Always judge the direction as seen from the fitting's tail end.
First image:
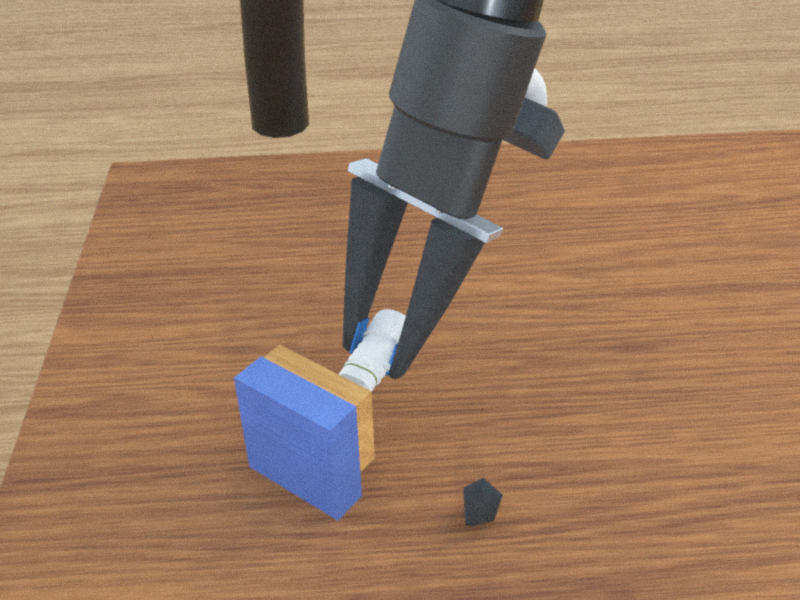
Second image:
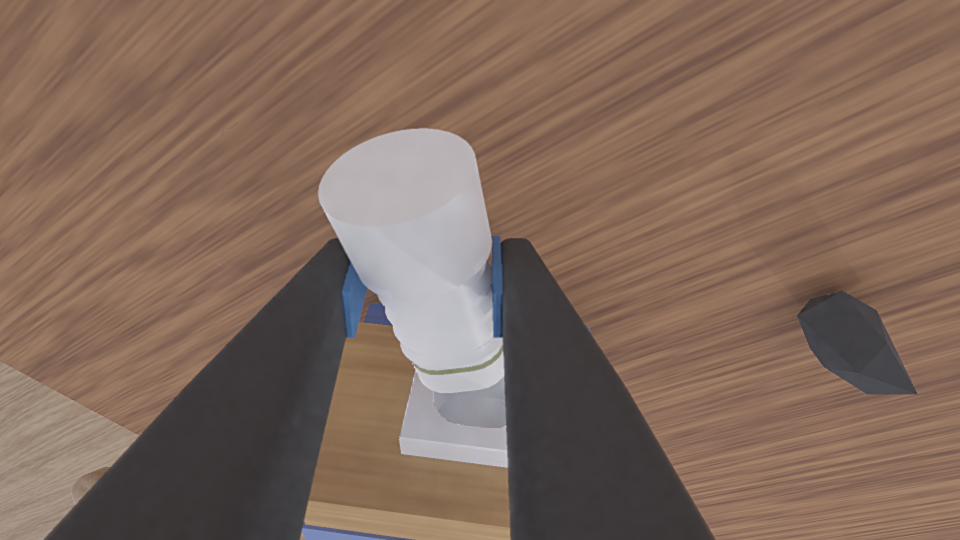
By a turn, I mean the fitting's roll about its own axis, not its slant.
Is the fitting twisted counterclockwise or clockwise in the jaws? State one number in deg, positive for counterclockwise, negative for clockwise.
0

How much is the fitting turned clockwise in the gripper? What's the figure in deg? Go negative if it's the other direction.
0

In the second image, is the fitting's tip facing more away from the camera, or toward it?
away
